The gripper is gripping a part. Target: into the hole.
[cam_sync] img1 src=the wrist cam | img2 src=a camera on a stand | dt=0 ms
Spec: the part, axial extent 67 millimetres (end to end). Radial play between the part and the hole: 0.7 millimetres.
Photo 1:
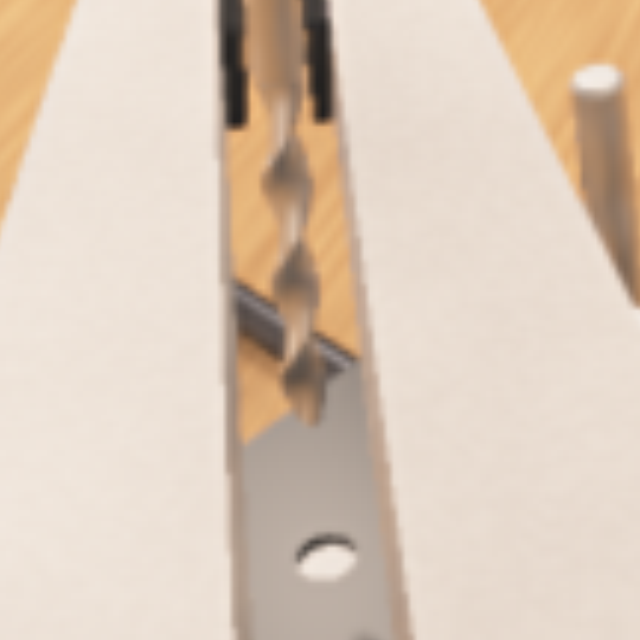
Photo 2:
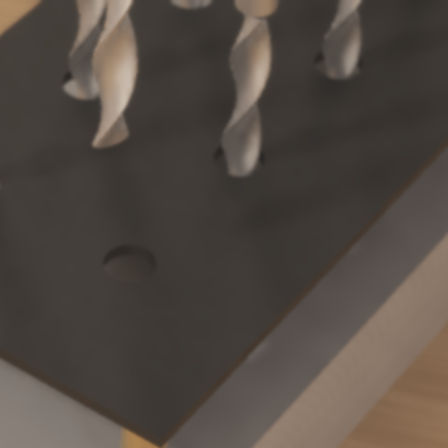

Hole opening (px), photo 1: [326, 556]
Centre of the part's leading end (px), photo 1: [304, 411]
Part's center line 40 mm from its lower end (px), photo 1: [275, 43]
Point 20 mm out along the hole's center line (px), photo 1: [287, 401]
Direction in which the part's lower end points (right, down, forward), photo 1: [0.00, 0.86, 0.50]
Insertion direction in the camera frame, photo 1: [0.12, 0.87, 0.47]
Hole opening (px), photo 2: [130, 263]
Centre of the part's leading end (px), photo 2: [110, 138]
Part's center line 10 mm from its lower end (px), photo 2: [115, 49]
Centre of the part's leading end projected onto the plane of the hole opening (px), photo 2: [105, 260]
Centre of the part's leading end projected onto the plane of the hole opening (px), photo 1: [335, 537]

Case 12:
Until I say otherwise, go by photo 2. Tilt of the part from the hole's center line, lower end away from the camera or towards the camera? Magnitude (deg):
Towards, 7°

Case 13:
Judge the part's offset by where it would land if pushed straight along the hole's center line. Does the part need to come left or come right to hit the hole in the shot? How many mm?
Right, 2.6 mm

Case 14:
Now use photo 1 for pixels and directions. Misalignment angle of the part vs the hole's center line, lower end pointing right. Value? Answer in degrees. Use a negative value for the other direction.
-6

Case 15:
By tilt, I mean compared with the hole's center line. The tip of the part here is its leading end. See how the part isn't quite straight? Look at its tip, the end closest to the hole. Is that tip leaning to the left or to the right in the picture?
Left
